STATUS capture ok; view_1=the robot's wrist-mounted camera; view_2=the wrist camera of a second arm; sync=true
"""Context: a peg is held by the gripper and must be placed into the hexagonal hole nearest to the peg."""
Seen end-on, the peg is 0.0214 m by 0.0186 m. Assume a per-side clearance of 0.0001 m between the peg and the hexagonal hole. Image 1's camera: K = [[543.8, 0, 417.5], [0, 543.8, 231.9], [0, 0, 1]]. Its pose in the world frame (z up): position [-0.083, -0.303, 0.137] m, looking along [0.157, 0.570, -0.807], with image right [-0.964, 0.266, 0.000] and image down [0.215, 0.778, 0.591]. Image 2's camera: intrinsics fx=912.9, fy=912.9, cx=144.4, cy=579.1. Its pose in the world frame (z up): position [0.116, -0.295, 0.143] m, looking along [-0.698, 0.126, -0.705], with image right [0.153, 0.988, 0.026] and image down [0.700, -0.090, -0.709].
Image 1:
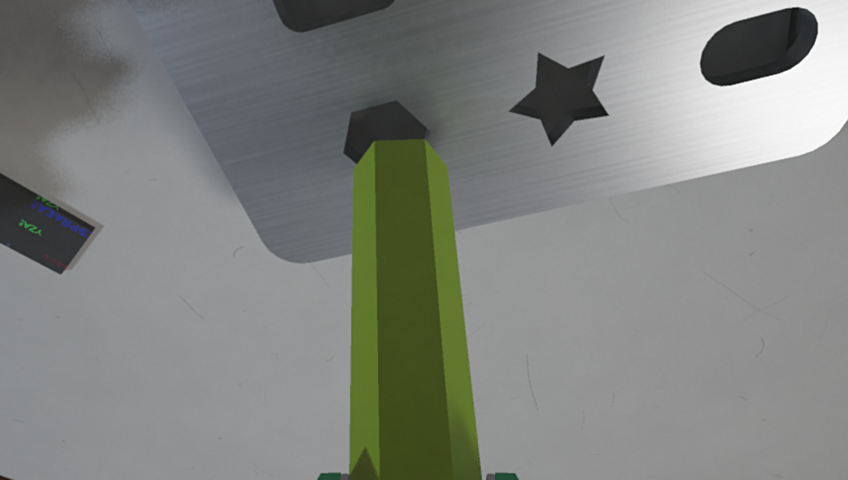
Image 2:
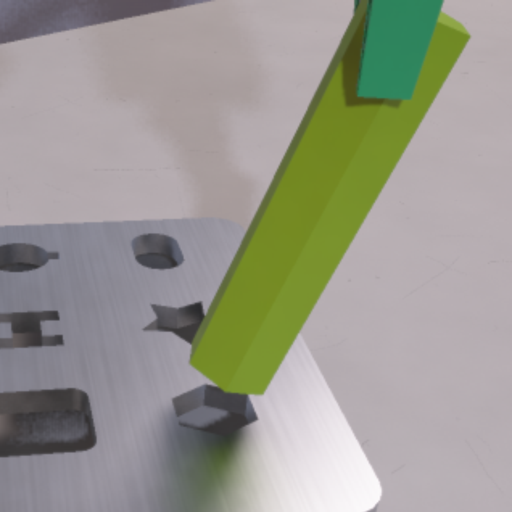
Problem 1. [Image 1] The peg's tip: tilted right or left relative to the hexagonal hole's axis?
Left
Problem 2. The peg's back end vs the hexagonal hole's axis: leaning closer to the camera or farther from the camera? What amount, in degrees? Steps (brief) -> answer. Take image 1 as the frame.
Tip at (400, 168)
50 mm back along its center line: (411, 386)
If it were straight, that would be at (391, 330)
The difference has a component of 69.9 px farther from the camera
At about 4.07 px/mm, that's 69.9 / 4.07 = 17.2 mm
Its back end leans asin(17.2 / 50) = 20° that way, so its tip points closer to the camera
=> 20° farther
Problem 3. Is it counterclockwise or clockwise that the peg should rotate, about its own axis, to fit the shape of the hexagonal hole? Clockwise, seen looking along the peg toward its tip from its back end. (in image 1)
Counterclockwise
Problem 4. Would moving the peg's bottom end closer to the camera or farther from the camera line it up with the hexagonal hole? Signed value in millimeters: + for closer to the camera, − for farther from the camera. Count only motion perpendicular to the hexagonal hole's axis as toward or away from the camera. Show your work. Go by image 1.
Image 1: tip at (400, 168), hexagonal hole at (386, 142)
Image 2: tip at (227, 368), hexagonal hole at (214, 409)
Let g be the gap along the axis, d the offset away from image 1's camera, and s the offset to the right in image 1
s ≈ 3.8 mm
In image 1 it looks 5.4 mm out along the axis: 0.45 g + 0.89 d - 0.03 s = 5.4
In image 2 it looks 9.5 mm out along the axis: 0.83 g - 0.06 d + 0.56 s = 9.5
Solving: g = 9.0 mm, d = 1.6 mm
=> 1.6
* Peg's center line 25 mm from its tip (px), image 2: (277, 273)
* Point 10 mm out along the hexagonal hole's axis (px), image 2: (217, 372)
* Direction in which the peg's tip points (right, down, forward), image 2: [-0.38, 0.67, 0.64]
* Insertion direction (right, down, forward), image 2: [-0.03, 0.71, 0.71]
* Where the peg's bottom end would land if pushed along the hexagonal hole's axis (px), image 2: (223, 401)
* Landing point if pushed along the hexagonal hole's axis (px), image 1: (401, 149)
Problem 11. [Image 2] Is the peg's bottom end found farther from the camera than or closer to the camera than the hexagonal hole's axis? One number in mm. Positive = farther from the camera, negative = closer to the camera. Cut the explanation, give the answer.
3.6
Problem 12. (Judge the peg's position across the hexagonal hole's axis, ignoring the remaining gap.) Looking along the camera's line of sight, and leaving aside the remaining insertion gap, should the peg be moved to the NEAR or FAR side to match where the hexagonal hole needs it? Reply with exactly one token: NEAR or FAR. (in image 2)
NEAR
